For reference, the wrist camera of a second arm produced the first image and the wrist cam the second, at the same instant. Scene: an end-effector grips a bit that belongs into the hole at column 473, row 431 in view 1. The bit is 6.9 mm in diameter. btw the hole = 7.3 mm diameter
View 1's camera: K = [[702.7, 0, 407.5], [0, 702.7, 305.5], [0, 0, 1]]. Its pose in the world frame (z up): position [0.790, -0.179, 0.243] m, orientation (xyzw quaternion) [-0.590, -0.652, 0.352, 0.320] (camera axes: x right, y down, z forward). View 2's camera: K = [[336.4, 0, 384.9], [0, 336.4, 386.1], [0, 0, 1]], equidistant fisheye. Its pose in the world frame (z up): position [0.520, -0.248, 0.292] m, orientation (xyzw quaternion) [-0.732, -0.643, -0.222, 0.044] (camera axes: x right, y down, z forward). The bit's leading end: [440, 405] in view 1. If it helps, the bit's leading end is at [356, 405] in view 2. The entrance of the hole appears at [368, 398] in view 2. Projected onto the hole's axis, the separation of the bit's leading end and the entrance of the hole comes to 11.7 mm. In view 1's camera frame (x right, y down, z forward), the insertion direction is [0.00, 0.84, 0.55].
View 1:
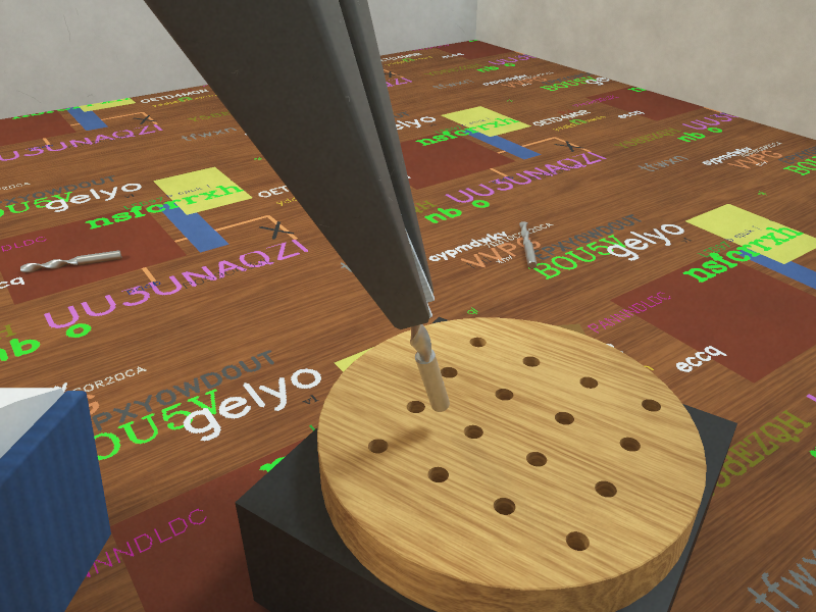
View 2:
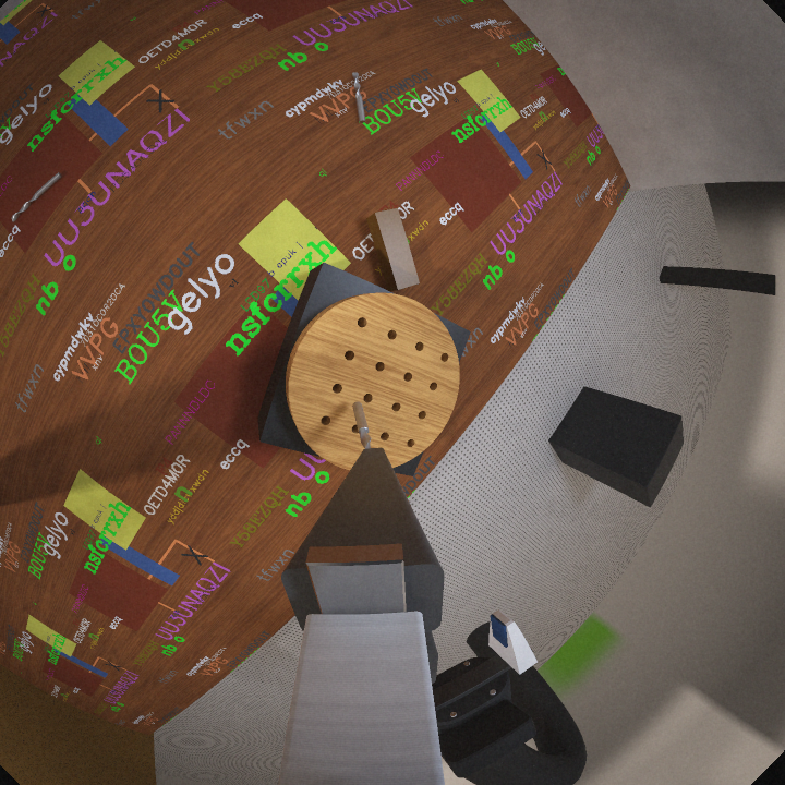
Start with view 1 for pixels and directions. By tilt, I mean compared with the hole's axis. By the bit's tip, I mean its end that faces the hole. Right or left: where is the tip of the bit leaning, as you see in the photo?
right
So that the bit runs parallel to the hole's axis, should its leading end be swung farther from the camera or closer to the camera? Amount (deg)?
17° closer
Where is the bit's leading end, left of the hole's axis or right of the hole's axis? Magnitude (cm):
1.25 cm left
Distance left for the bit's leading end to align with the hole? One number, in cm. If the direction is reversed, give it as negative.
-1.25
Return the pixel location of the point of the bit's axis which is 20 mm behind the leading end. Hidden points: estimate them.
[430, 373]
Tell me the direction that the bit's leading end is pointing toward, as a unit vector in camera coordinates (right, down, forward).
[0.21, 0.65, 0.73]
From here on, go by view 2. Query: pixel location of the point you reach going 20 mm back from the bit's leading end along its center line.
[361, 421]
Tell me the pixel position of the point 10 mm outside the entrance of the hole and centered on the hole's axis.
[372, 401]
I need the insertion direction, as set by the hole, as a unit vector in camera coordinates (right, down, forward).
[-0.38, -0.22, 0.90]
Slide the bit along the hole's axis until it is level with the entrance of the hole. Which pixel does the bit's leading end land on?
[352, 400]
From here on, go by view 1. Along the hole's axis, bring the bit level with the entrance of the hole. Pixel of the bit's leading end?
[439, 428]
